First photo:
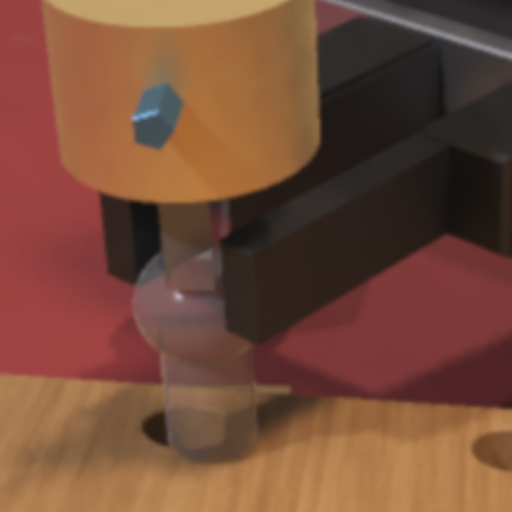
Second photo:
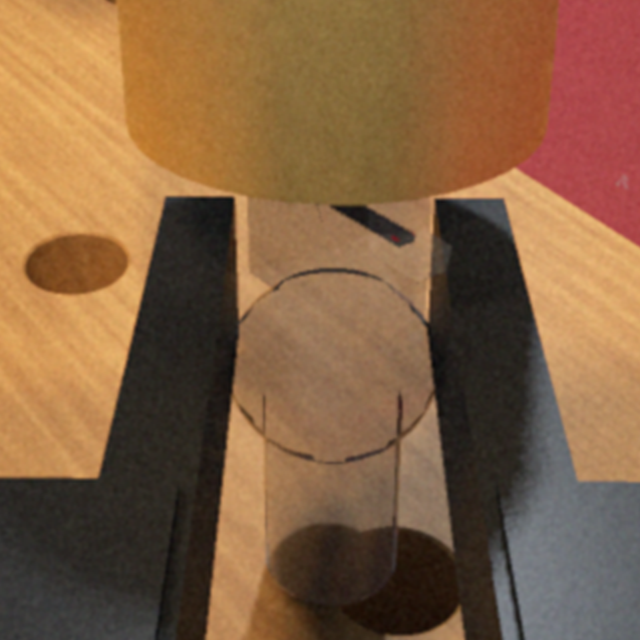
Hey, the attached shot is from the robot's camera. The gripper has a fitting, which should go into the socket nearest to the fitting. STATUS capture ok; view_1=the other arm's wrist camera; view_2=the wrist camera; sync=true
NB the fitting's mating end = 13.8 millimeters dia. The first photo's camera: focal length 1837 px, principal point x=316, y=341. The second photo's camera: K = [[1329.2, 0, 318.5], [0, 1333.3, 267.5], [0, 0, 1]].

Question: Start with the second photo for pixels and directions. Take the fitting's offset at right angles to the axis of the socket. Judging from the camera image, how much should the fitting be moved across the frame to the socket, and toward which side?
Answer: 7.1 mm toward the right

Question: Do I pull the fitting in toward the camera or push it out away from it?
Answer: Pull it in toward the camera, 0.8 mm.

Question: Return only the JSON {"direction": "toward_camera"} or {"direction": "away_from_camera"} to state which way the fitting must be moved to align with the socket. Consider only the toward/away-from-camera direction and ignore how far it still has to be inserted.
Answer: {"direction": "toward_camera"}

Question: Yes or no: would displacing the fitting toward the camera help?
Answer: Yes

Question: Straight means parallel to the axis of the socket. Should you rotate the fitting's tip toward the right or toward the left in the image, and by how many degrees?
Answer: Toward the left, 2.1°

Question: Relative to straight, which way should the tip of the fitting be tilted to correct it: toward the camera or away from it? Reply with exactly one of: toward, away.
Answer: away

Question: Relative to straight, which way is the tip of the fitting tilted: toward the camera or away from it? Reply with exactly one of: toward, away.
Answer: toward

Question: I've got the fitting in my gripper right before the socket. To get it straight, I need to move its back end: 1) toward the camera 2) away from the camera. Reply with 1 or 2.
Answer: 1
